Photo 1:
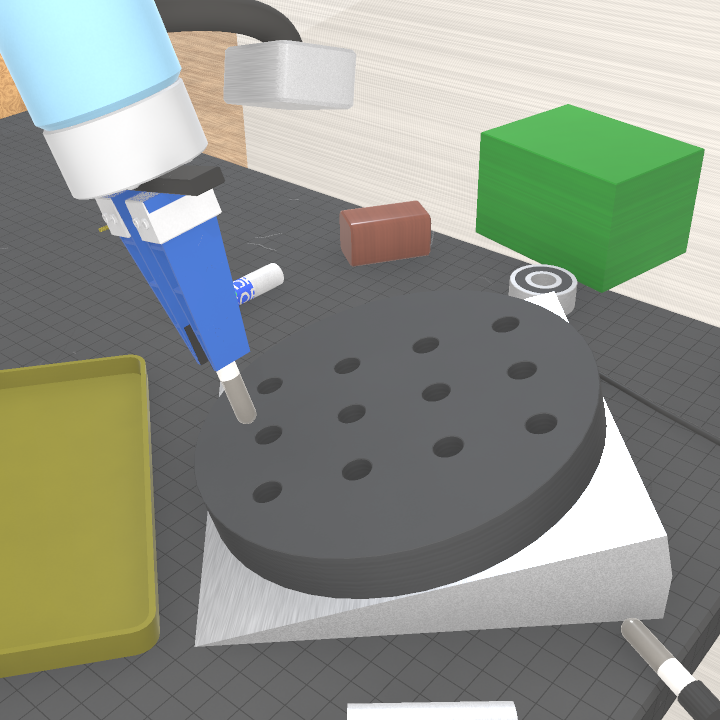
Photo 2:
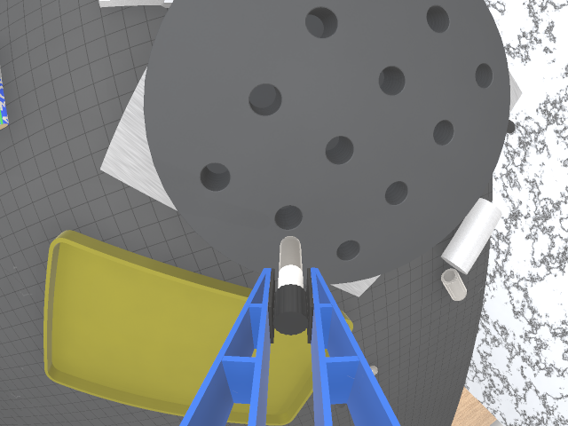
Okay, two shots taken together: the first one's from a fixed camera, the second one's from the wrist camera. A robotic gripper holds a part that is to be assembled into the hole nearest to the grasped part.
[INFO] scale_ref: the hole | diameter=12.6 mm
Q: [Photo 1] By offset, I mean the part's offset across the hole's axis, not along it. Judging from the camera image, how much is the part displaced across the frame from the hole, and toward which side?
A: 5.3 mm toward the left
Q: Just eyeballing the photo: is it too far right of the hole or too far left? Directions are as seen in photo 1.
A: It's too far left.
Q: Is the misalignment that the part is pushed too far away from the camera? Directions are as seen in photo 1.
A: No
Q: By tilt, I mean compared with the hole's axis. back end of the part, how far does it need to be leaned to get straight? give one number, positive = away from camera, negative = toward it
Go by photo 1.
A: -9°
